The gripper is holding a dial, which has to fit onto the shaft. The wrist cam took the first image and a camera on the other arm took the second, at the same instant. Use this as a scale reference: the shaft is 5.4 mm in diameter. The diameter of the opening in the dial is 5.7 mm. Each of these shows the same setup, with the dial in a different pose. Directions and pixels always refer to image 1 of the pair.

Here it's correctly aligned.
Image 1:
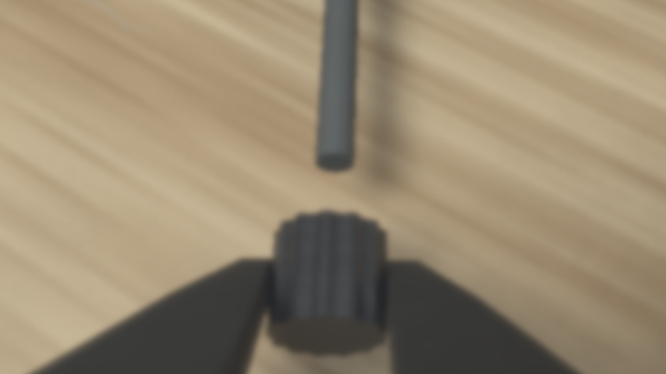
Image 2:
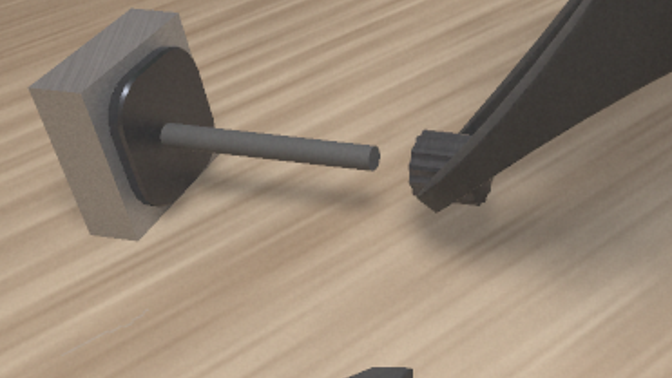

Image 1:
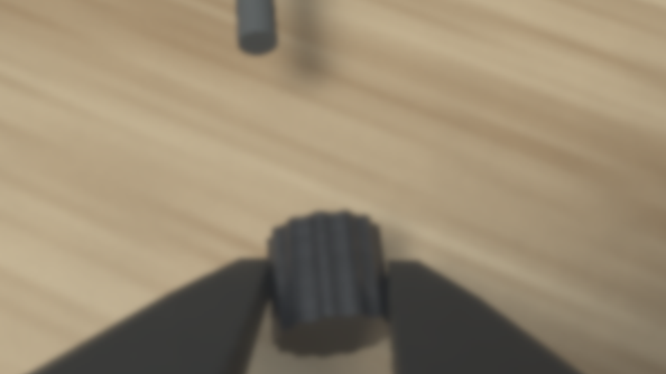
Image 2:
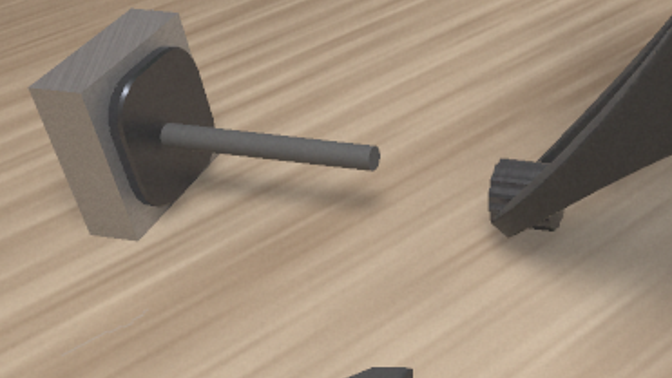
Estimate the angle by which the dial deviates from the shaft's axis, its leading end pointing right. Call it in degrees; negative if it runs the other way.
0
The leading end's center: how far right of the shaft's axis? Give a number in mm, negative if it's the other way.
6
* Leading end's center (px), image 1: (323, 235)
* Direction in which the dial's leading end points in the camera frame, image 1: [-0.14, -0.81, 0.57]

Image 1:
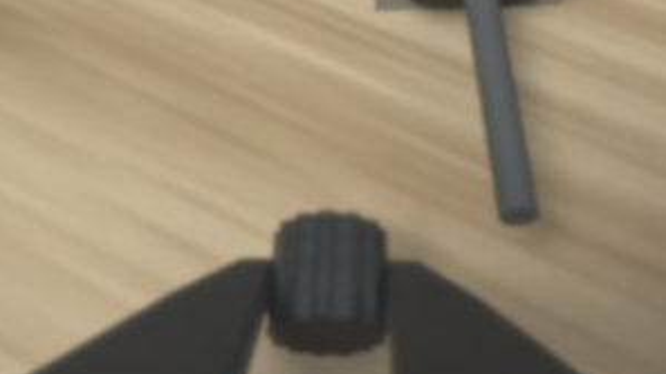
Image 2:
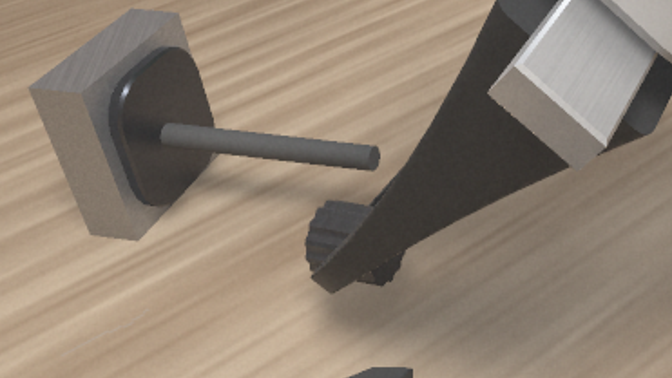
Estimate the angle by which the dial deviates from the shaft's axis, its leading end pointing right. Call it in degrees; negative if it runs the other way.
4
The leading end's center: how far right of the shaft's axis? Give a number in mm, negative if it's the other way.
-24
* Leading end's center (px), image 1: (331, 235)
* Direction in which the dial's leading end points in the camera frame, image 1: [0.00, -0.81, 0.59]

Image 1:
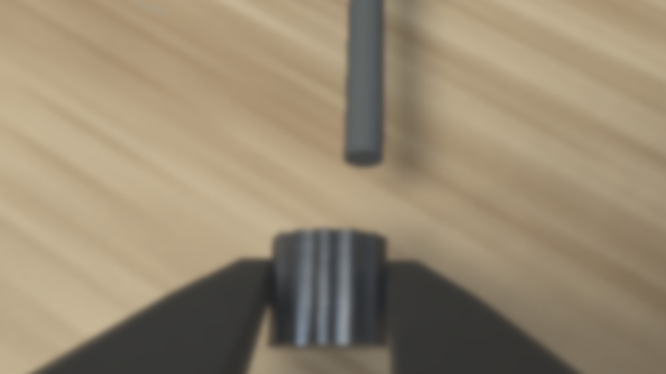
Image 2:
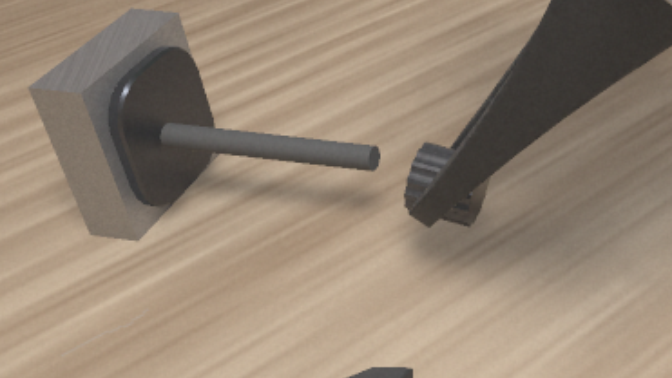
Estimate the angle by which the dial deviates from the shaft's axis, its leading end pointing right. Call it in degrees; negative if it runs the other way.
-1
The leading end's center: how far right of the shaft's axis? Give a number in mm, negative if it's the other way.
-4
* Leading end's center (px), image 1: (330, 238)
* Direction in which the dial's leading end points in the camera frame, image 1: [0.00, -0.94, 0.35]

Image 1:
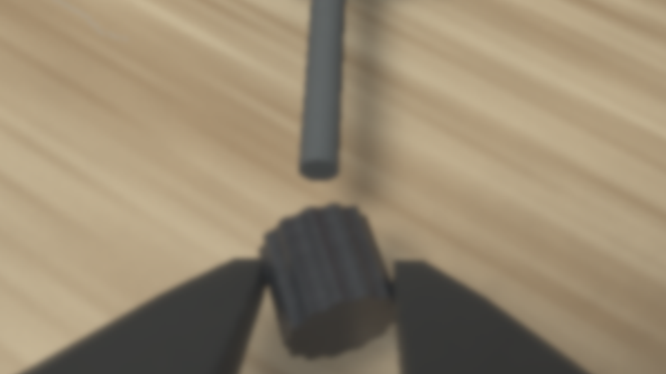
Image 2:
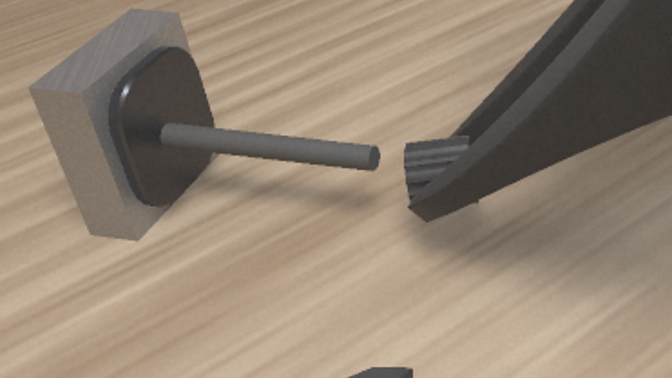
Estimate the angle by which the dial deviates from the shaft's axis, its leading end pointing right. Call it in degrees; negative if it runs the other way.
-18
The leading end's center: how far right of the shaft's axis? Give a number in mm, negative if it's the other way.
0
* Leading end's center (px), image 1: (313, 236)
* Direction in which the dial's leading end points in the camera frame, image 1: [-0.32, -0.72, 0.62]
